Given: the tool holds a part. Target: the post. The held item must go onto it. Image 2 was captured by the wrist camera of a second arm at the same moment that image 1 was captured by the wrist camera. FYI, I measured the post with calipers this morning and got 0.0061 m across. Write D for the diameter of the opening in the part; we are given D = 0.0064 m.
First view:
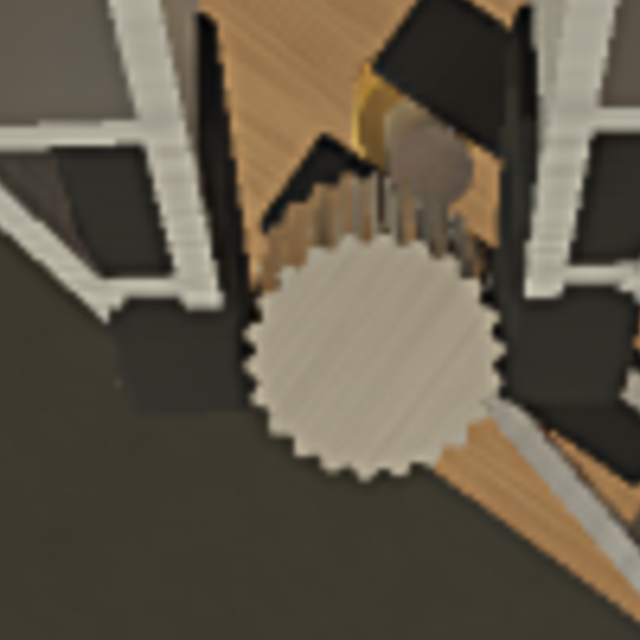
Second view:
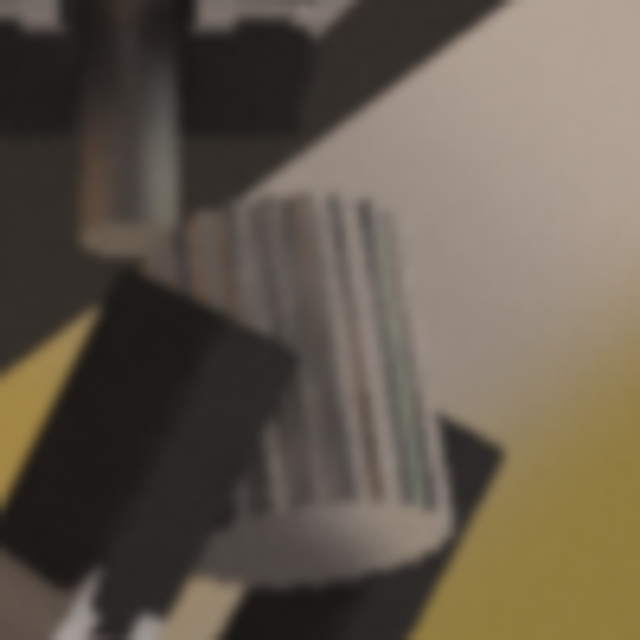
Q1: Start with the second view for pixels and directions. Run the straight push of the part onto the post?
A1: Not yet. Tilt the part's rear end 6 degrees left and 4 degrees away from the camera, pivoting on its leading end. Move the part 9.2 mm left and 0.8 mm away from the camera. Then guide it straight on.
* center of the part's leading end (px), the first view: [371, 282]
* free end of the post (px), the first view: [431, 169]
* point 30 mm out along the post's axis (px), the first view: [446, 205]
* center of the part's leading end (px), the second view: [274, 251]
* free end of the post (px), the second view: [127, 240]
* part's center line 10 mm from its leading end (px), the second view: [295, 399]
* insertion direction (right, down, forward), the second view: [0.00, -0.96, 0.29]
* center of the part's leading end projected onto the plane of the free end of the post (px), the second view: [274, 233]
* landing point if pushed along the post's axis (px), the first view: [371, 280]
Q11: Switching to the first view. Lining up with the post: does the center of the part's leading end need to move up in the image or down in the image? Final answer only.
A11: up
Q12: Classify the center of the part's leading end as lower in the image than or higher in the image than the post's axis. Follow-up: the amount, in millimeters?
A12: 8.2 mm lower
